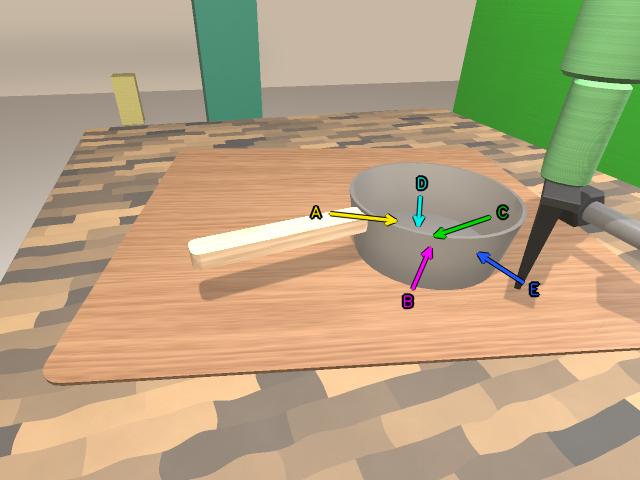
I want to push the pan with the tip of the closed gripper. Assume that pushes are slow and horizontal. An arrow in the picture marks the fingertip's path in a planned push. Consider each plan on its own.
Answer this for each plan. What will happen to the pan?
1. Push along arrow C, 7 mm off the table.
It slides along with almost no turn.
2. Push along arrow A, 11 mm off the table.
It slides, and turns clockwise by about 15° (seen from above).
